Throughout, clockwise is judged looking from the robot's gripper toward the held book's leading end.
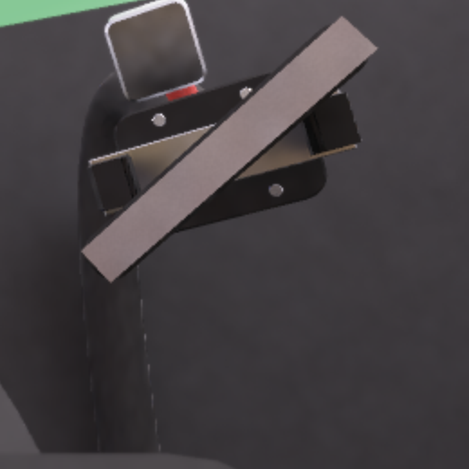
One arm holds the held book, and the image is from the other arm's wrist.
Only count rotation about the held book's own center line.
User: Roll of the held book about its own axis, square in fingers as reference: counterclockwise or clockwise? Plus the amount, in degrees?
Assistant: 27° clockwise
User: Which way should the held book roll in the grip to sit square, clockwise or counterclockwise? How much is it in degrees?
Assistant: 27° counterclockwise
